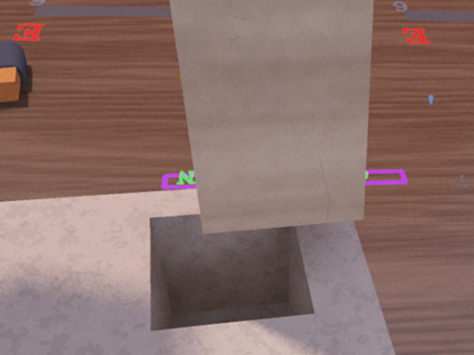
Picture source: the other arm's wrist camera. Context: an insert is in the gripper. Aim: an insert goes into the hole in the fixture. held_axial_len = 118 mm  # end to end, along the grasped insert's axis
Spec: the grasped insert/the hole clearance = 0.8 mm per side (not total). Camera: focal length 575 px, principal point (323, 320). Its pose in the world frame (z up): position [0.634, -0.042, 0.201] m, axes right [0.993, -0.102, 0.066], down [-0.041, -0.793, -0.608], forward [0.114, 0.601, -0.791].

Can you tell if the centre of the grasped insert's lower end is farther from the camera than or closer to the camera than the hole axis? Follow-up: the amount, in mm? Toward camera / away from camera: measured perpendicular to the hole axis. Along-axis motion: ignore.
farther, 10.7 mm
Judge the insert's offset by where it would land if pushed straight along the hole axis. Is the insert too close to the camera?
No.
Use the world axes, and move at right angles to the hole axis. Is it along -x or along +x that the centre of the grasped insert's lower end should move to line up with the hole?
-x
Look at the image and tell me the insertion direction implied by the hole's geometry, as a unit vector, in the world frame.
[0.00, 0.00, -1.00]
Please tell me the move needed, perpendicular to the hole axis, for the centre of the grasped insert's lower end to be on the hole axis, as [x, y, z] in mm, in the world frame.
[-11.9, -10.8, 0.0]
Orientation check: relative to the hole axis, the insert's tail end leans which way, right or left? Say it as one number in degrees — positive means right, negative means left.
-2
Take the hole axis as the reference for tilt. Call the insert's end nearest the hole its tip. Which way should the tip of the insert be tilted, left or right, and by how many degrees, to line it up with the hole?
Left, 2 degrees
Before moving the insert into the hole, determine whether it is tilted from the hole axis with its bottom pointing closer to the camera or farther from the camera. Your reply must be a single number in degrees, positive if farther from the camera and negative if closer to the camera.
-16
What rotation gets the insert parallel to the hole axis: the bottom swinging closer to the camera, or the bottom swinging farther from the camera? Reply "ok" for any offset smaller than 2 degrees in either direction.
farther
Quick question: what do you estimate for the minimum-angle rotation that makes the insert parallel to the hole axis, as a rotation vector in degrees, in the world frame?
[16, 2, 0]
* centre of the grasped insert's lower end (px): (275, 192)
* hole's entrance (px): (227, 262)
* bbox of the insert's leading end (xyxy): [200, 160, 363, 233]
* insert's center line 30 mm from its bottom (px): (267, 56)
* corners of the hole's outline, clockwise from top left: (149, 217), (290, 207), (314, 313), (150, 331)
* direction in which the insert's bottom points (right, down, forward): [0.00, 0.80, 0.60]
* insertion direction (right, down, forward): [-0.07, 0.61, 0.79]
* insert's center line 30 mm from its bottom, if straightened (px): (275, 72)
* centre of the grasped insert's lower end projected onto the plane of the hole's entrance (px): (275, 230)
